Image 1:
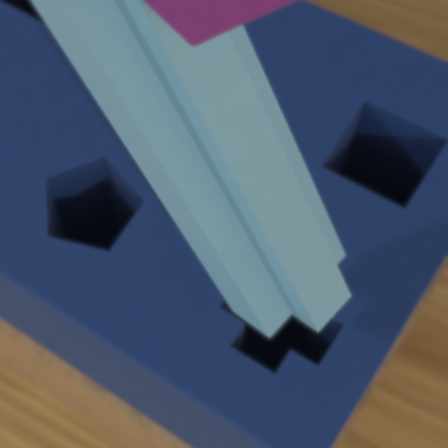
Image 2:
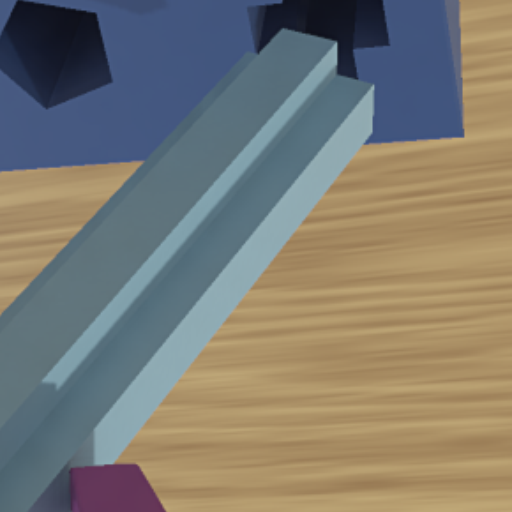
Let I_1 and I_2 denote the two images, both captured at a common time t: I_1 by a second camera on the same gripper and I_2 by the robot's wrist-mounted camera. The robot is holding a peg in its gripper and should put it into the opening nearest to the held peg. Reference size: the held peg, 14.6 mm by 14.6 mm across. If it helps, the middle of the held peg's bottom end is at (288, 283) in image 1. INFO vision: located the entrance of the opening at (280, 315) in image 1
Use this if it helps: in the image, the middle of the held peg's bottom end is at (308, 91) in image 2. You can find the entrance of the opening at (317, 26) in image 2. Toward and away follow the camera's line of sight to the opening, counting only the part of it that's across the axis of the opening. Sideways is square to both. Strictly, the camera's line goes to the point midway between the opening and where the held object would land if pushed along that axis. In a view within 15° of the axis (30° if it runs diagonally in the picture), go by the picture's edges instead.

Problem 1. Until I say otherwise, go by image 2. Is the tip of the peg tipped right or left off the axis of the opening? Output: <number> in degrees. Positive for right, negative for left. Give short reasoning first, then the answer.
Tip at (308, 91)
50 mm back along its center line: (69, 370)
If it were straight, that would be at (271, 393)
The difference has a component of 207.4 px left
At about 11.77 px/mm, that's 207.4 / 11.77 = 17.6 mm
Its back end leans asin(17.6 / 50) = 21° that way, so its tip points right
=> 21
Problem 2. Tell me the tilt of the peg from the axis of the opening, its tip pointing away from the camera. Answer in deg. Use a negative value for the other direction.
-5
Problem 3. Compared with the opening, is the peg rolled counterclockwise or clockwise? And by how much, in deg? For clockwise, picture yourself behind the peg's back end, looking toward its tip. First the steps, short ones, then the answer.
Across its tip, its midline runs from (247, 75) to (373, 108)
Matched to the opening, that would run from (248, 84) to (372, 98)
So it's rolled about 10° clockwise
=> 10° clockwise
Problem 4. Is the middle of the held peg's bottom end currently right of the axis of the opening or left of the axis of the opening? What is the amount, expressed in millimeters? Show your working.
Tip at (308, 91), opening at (317, 26)
Gap along the axis ≈ 15.2 mm
Pushed straight in, it lands at (317, 26)
Its miss has a component of 0.6 px left
Scale that way ≈ 8.8 px/mm
Offset = 0.6 / 8.8 = 0.1 mm
=> 0.1 mm left
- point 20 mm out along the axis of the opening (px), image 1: (292, 272)
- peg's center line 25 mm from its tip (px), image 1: (232, 179)
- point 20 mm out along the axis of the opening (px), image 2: (306, 113)
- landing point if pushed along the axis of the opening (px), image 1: (280, 315)
